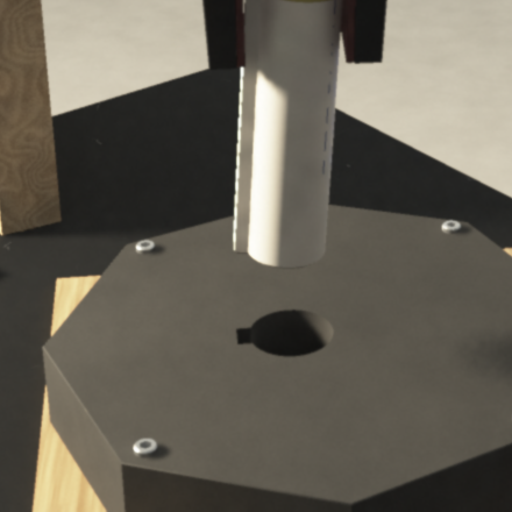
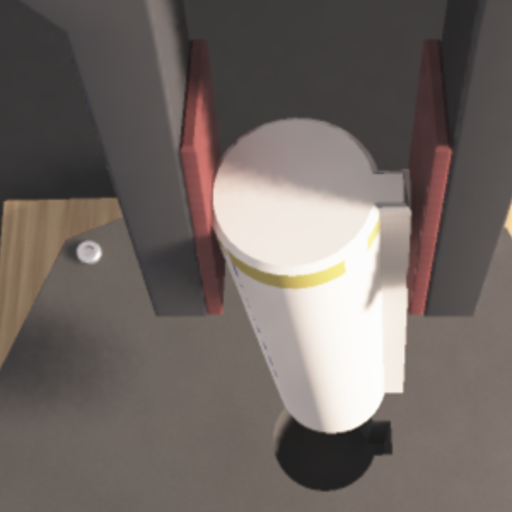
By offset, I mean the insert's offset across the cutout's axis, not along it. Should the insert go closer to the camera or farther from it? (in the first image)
Farther
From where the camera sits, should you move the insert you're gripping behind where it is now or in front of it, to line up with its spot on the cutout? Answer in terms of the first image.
Behind
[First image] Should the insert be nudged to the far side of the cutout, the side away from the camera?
Yes
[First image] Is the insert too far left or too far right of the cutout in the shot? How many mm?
Left, 1.0 mm
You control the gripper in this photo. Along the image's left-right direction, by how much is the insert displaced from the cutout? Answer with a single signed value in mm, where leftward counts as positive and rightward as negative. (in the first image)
+1.0 mm
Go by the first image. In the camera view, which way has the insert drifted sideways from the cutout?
To the left
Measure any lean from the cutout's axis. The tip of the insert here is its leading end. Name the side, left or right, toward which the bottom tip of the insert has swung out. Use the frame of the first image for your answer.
left
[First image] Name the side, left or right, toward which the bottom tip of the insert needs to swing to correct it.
right
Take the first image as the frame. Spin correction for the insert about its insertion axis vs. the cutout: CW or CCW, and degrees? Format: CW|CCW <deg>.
CCW 2
